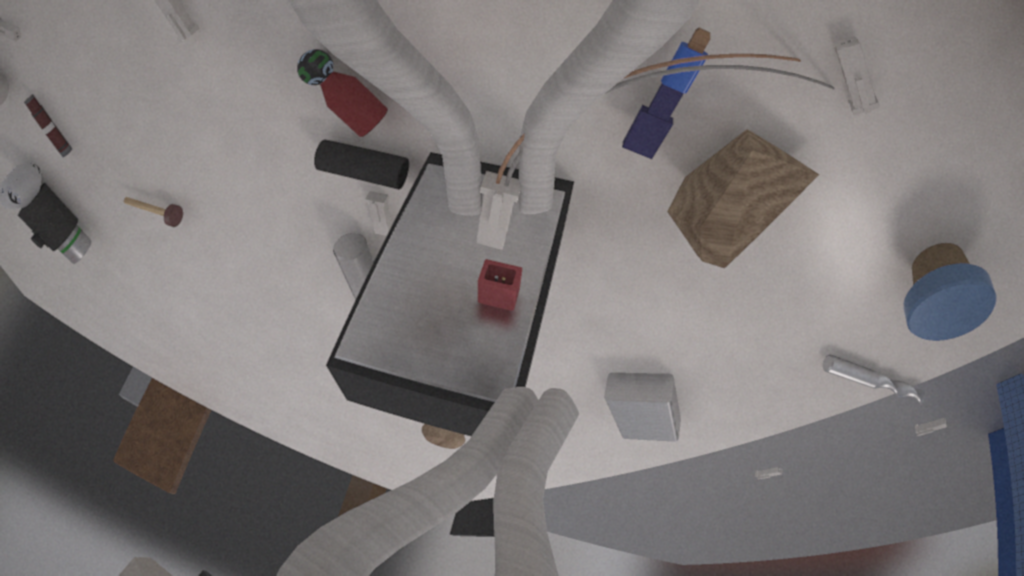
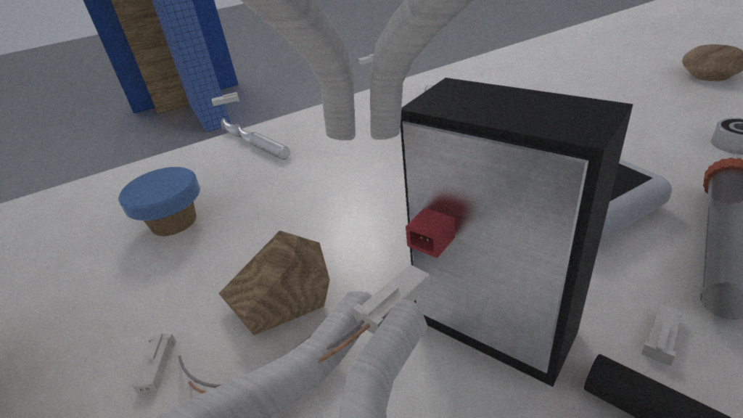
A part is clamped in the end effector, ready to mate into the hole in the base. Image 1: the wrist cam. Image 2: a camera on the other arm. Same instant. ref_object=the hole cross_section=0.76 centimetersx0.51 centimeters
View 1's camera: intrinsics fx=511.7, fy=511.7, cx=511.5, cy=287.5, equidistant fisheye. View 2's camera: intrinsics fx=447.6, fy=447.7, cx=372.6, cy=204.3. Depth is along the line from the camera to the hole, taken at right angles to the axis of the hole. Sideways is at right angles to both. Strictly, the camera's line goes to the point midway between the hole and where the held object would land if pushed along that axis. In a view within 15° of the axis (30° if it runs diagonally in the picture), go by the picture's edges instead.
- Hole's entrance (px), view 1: (500, 274)
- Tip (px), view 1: (491, 240)
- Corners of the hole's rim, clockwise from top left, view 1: (488, 263), (516, 270), (512, 285), (483, 279)
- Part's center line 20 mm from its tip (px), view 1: (501, 188)
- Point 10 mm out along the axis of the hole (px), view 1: (502, 251)
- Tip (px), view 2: (420, 274)
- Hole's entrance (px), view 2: (421, 241)
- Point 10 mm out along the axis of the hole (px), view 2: (402, 262)
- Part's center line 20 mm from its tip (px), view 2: (370, 318)
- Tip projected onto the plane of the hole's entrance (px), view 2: (434, 258)
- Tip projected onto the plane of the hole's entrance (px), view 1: (490, 257)
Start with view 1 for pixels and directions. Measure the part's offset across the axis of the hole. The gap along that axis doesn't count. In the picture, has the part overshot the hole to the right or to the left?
It has overshot to the left.
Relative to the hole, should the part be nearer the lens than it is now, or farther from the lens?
Nearer
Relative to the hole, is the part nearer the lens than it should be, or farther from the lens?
Farther
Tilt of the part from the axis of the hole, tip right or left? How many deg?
Left, 5.0°
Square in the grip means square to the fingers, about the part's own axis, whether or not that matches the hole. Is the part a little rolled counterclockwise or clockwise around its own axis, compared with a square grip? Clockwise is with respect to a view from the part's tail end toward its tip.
Clockwise
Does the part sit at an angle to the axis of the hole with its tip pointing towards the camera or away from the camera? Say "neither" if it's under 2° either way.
Away
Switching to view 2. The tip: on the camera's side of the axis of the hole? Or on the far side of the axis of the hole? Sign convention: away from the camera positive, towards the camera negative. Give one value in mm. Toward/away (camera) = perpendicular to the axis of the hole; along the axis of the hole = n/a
+2
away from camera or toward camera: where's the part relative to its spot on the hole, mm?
away from camera, 2 mm
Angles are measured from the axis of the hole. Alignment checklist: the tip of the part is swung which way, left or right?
right
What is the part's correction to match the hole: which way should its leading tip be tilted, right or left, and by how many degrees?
Left, 5.9 degrees
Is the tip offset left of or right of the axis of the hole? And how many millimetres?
Right, 6 mm
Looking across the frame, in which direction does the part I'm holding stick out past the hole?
To the right.
